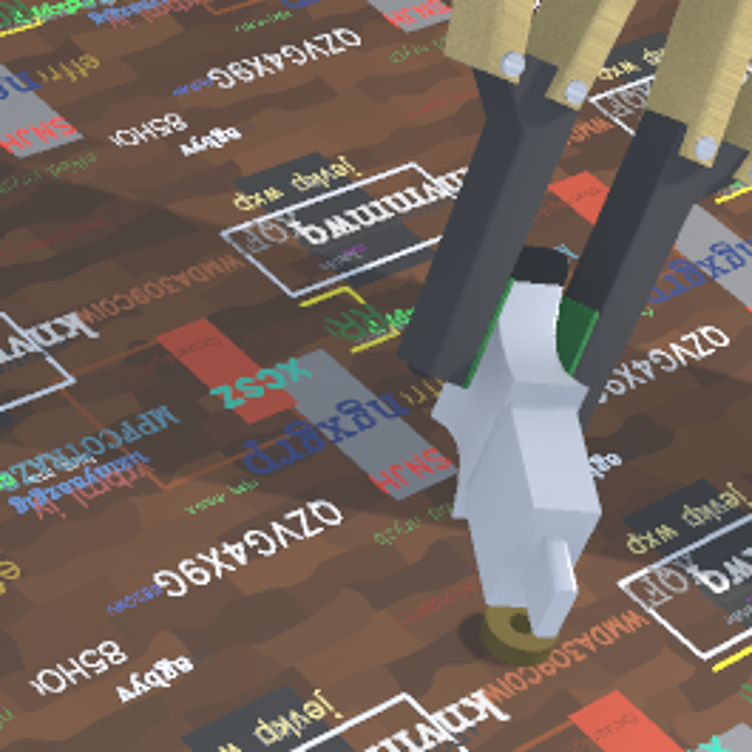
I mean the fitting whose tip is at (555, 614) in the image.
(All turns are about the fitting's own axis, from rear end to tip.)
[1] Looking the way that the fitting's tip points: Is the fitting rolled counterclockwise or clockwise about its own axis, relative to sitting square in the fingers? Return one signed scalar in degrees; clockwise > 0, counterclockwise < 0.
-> +19
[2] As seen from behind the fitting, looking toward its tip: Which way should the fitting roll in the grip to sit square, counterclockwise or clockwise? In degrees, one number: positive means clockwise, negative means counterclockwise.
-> -19
